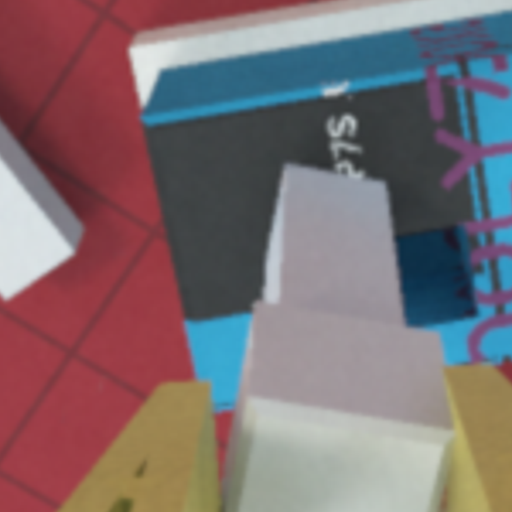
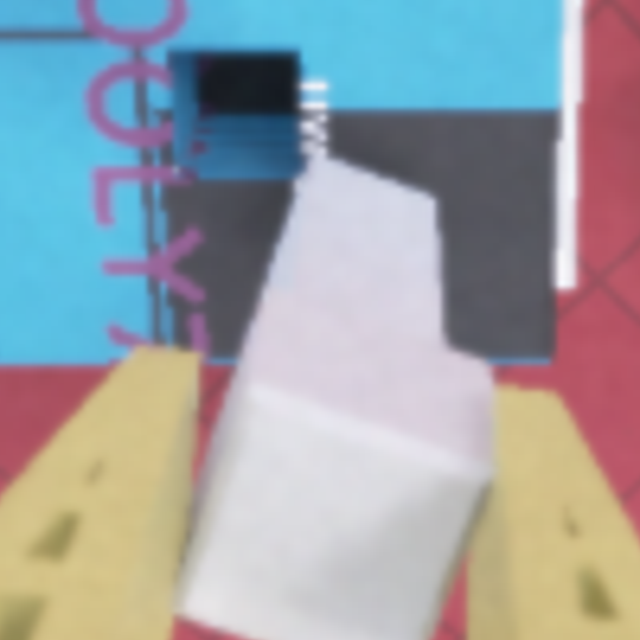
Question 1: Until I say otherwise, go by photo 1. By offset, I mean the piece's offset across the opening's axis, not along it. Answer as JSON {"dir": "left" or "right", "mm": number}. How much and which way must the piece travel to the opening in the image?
{"dir": "right", "mm": 11}
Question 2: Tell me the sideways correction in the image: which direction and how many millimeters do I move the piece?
Right, 11 mm
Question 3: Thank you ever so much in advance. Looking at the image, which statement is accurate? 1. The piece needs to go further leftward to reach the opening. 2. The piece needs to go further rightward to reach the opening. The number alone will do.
2
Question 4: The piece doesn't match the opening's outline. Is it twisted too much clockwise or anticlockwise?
clockwise
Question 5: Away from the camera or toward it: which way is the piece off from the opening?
toward
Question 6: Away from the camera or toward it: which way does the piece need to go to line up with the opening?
away
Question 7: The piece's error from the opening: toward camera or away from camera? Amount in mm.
Toward camera, 10 mm.
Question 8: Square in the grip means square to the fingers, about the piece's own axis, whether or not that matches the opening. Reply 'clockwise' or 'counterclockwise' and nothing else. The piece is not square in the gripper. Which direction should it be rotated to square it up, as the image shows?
counterclockwise
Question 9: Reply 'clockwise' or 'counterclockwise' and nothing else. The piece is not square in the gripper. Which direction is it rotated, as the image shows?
clockwise
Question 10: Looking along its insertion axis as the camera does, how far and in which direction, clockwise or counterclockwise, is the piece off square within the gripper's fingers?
It's 14° clockwise off square in the fingers.
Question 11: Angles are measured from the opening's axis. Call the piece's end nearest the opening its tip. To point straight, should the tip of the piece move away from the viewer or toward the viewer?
away
